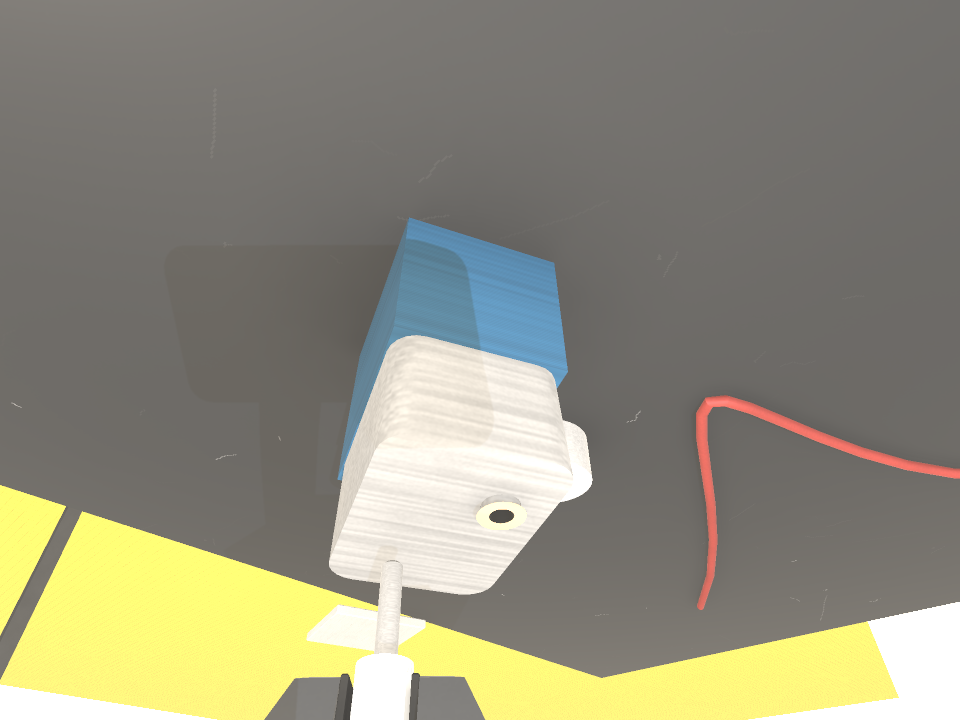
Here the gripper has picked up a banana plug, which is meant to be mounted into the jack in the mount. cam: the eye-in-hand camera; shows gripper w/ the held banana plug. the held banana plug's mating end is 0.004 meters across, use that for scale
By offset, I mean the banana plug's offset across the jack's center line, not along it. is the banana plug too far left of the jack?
yes
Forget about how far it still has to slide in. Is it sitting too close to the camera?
No
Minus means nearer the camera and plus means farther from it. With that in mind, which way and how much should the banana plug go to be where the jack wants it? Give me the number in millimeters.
-8.5 mm
